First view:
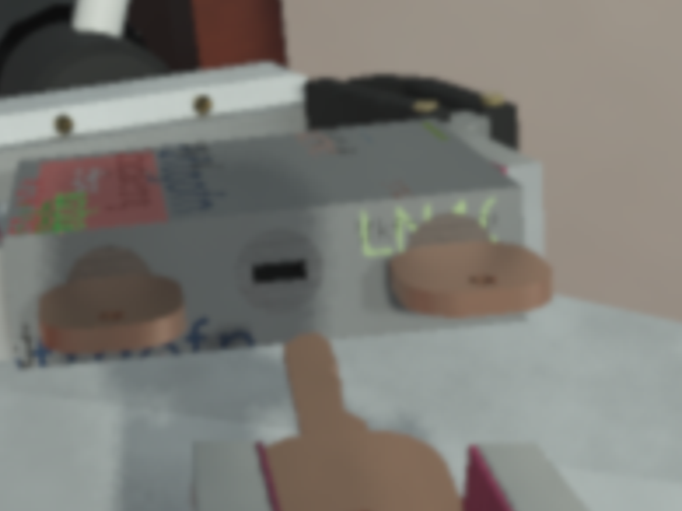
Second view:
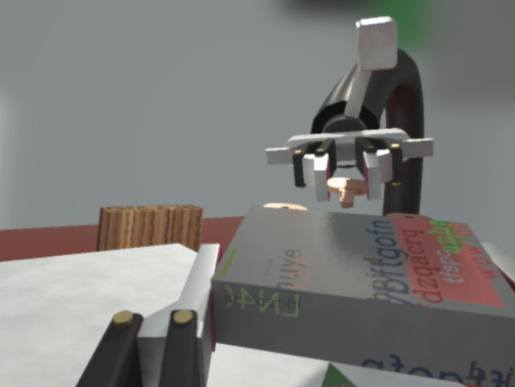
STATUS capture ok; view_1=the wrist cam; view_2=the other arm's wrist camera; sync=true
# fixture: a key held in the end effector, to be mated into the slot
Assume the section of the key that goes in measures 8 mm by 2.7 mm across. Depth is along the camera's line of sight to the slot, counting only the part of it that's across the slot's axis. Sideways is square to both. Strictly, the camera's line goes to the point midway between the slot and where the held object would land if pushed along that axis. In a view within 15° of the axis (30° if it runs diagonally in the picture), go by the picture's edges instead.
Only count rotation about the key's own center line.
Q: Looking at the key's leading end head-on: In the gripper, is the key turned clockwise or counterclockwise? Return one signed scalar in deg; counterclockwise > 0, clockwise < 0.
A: -6

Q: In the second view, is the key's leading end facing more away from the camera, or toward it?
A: Toward

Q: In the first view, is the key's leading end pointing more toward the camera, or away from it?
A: Away

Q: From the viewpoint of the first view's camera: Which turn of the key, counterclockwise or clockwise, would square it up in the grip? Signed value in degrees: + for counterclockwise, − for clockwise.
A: -6
